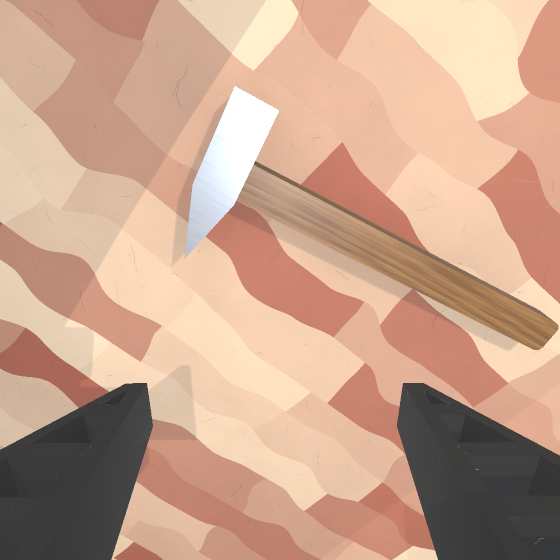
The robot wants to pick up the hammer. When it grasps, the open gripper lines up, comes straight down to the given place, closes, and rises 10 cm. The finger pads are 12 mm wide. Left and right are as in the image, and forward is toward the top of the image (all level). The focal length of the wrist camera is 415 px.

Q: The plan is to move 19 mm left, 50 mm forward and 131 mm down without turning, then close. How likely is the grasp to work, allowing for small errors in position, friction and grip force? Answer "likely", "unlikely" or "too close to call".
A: likely

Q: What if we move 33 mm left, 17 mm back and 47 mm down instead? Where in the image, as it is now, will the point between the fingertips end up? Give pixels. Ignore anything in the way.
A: [178, 355]

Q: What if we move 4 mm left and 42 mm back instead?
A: [260, 536]
